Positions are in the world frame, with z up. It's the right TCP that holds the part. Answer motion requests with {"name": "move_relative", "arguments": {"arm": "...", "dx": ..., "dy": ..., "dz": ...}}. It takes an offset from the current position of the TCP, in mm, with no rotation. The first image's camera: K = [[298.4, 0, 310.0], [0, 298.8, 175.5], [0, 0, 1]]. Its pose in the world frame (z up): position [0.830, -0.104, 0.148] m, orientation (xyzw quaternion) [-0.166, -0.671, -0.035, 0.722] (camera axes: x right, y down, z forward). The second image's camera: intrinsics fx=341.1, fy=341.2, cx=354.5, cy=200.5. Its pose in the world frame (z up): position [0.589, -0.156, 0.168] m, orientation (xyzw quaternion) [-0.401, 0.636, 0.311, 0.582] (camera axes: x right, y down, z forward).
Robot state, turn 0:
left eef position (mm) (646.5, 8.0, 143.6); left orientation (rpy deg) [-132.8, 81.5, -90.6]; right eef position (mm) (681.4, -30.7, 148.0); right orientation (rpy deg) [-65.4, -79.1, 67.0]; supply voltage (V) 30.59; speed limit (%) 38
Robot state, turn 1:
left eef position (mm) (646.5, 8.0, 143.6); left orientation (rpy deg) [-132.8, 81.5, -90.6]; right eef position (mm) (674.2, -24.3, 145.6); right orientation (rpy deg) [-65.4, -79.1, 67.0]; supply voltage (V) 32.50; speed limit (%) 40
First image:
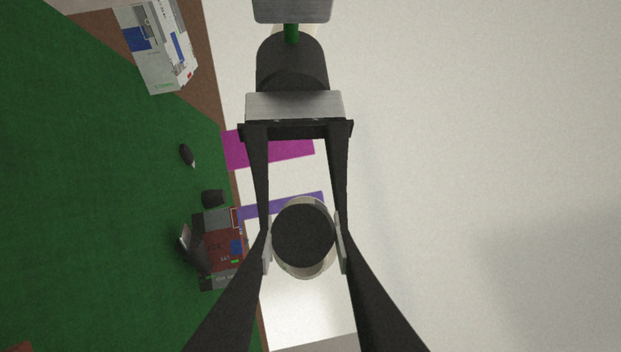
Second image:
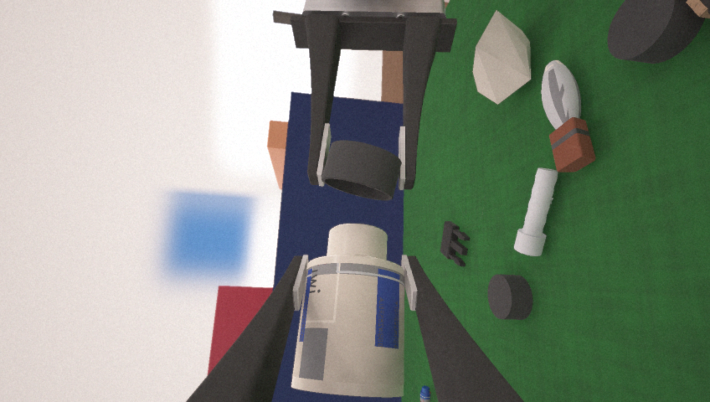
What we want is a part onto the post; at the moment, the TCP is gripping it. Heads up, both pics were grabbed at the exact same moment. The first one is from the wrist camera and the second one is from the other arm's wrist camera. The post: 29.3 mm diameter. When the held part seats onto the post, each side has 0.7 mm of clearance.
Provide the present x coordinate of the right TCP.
674.2

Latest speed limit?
40%

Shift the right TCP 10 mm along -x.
{"name": "move_relative", "arguments": {"arm": "right", "dx": -10.0, "dy": 0.0, "dz": 0.0}}
